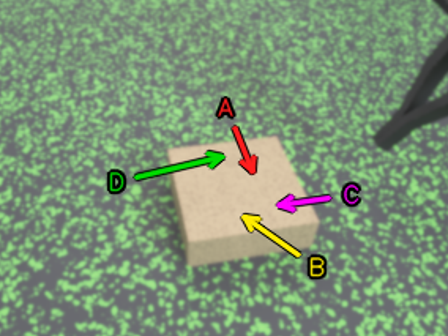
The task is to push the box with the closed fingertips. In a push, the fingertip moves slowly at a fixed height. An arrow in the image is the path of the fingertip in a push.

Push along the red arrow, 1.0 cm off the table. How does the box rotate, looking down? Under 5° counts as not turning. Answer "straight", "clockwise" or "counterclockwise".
clockwise
